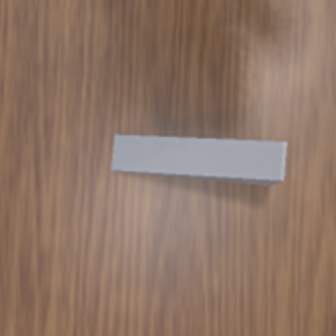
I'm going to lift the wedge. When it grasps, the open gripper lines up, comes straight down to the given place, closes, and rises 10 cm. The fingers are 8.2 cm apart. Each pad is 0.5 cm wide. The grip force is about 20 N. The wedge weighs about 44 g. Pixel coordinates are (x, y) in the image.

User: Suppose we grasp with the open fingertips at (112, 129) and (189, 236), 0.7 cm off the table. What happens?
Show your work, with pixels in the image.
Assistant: Way in: clear.
The fingers overlap it by 0.4 cm from their tips.
They meet a corner or a slope.
That's too steep for friction to hold.
Answer: It slips out of the fingers as they lift.
